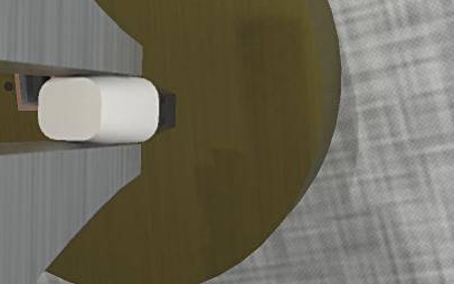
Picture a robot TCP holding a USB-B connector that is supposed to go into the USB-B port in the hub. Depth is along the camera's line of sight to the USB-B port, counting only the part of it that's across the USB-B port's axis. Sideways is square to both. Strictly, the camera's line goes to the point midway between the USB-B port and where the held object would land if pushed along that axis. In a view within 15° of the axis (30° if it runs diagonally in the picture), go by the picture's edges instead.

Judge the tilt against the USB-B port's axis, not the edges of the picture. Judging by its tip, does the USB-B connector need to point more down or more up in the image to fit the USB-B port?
up

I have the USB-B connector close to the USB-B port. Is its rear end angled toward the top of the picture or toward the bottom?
Top

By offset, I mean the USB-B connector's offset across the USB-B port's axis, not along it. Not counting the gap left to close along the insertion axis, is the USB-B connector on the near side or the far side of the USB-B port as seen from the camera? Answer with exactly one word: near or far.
near

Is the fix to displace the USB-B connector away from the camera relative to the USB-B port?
Yes
